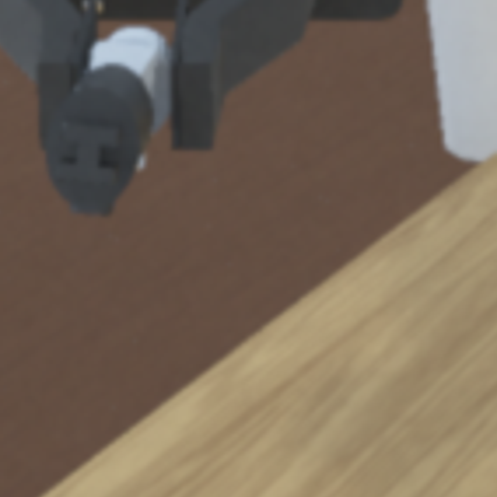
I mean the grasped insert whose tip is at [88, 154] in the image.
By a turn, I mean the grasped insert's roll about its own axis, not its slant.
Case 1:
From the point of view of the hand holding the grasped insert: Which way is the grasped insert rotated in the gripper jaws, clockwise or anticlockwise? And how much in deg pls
Anticlockwise, 6°
